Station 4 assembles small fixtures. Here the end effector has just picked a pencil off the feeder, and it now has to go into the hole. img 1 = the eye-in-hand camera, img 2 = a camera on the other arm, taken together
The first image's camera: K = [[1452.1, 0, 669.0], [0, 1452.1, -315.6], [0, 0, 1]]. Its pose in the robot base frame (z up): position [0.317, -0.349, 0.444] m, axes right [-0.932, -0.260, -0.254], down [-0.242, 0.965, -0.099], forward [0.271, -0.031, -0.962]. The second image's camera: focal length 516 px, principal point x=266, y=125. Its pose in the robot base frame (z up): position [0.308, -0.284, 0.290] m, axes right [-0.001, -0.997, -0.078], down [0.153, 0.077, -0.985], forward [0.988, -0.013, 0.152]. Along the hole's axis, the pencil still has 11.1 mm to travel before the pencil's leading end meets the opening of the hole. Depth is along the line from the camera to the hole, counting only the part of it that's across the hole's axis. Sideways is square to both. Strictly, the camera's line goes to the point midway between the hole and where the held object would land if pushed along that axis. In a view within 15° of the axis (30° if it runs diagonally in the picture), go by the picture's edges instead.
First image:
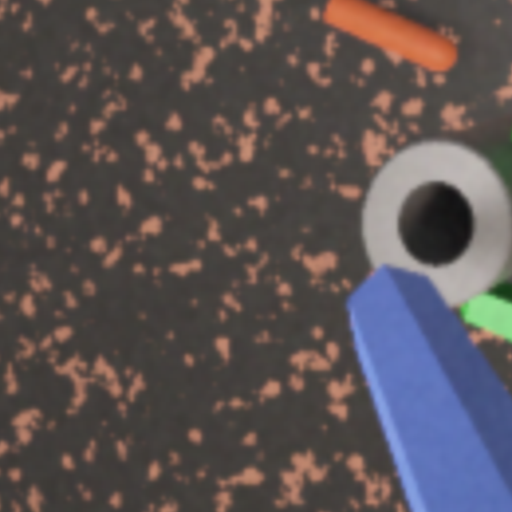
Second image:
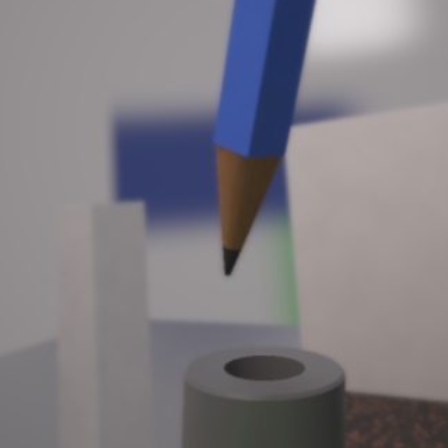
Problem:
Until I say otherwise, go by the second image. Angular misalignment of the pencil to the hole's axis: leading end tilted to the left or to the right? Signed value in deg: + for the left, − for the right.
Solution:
+8.6
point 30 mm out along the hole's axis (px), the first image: x=326, y=274
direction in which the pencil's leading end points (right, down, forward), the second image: [-0.17, 0.93, 0.33]
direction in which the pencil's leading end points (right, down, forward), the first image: [-0.28, 0.20, 0.94]
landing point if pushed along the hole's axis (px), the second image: x=226, y=363
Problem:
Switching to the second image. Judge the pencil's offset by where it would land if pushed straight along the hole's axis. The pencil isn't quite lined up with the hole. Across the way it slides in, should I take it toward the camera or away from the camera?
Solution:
toward
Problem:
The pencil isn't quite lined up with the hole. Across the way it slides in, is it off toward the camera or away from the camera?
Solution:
away
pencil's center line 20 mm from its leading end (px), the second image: x=252, y=134
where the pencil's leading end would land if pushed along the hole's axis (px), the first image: x=414, y=259
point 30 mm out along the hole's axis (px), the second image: x=265, y=131
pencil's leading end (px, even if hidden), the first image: x=376, y=278
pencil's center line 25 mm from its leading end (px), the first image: x=398, y=323
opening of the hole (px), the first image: x=435, y=223
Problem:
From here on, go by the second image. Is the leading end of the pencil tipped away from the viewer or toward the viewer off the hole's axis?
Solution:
away
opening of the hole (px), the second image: x=264, y=367
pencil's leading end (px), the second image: x=227, y=274
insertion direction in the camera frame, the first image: [0.23, 0.18, 0.96]
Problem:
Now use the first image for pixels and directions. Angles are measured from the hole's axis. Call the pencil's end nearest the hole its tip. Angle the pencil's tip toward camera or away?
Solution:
toward
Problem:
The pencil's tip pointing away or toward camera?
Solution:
away
